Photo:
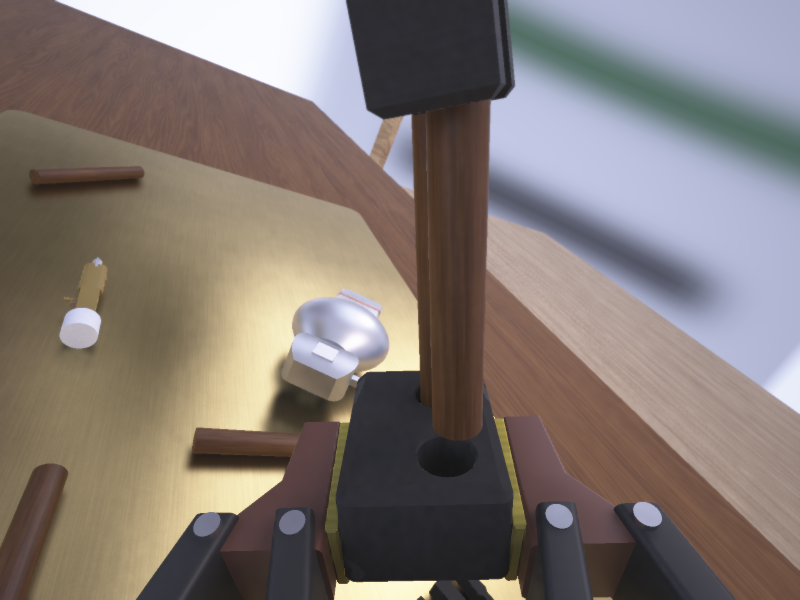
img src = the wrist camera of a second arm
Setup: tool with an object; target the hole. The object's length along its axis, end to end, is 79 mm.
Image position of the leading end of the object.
[457, 424]
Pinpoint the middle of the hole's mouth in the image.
[446, 454]
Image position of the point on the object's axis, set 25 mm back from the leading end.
[457, 296]
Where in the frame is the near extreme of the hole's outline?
[446, 475]
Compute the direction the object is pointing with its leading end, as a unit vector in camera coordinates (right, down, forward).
[0.04, 0.92, 0.38]
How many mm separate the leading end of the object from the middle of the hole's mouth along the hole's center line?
7.2 mm
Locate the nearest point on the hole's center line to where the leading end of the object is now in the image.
[446, 422]
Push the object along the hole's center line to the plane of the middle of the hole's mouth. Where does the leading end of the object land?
[457, 456]
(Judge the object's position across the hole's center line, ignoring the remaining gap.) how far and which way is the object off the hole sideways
2.0 mm right
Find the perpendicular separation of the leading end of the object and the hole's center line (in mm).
2.1
